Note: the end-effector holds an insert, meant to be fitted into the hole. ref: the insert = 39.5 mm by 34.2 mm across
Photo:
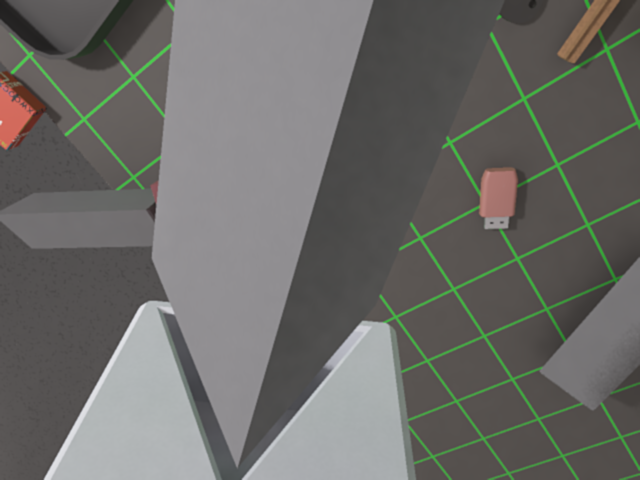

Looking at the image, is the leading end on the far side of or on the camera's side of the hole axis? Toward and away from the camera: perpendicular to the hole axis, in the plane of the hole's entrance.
camera's side
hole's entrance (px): [254, 363]
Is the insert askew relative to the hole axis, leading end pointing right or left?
left
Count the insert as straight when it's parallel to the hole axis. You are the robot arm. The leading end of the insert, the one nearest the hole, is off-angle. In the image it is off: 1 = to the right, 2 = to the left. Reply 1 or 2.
2
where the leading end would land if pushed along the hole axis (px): [256, 428]
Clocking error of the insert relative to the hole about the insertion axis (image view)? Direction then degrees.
CCW 2 deg
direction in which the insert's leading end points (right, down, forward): [-0.26, 0.82, 0.51]
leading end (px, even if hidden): [258, 333]
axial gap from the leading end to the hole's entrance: 23.5 mm
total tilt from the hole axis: 10 degrees
